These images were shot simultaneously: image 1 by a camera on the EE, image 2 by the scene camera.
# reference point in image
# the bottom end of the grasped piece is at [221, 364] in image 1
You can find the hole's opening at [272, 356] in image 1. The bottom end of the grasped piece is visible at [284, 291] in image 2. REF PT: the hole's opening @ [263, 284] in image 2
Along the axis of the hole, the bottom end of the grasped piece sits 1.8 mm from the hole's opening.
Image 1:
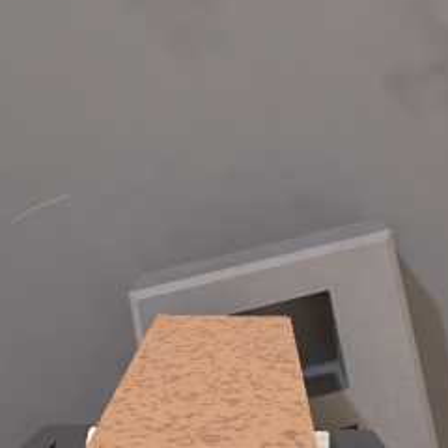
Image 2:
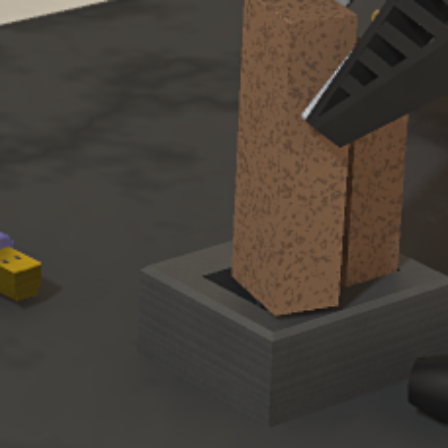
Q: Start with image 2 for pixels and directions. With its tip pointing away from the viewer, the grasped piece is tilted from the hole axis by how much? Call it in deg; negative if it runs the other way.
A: 1

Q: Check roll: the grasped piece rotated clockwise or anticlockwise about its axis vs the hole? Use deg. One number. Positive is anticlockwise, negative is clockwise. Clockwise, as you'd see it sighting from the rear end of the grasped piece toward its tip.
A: -15

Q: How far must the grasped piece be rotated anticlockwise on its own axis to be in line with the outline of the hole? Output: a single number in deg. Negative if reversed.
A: 15
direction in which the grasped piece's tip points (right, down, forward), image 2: [-0.03, 0.89, 0.45]

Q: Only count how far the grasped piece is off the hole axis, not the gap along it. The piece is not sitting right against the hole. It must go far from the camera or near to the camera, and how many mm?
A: Far from the camera, by 6.7 mm.

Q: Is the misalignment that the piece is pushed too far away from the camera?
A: No

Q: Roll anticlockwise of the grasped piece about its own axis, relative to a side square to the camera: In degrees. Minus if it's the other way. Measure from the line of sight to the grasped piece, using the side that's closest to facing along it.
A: 27
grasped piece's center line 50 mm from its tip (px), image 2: [297, 59]
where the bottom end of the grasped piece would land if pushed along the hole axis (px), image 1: [221, 361]

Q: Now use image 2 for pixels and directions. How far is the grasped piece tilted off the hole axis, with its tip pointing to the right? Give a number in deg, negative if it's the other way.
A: 0
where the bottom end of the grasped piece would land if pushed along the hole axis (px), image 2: [283, 299]
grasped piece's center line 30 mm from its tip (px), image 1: [212, 427]

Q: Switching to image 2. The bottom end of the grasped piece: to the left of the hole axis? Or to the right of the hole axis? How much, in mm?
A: right, 4.3 mm
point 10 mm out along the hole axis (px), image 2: [265, 240]
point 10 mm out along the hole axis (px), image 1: [275, 372]
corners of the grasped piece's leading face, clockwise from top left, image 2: [231, 276], [293, 266], [338, 306], [274, 316]
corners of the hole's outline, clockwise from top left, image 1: [194, 323], [329, 289], [349, 388], [214, 425]
